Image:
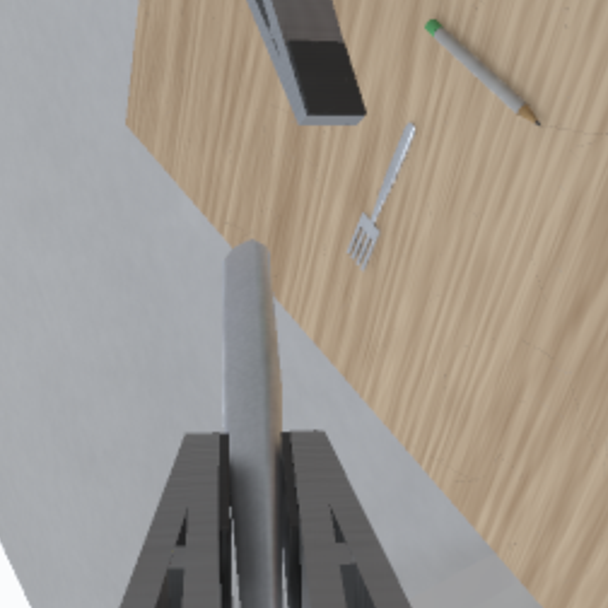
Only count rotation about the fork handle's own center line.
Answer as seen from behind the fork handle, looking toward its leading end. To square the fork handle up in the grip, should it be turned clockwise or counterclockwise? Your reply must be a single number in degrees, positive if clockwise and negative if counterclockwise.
27.4
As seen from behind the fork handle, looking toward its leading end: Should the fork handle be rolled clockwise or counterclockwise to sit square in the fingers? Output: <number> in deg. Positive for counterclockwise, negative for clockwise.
-27.4
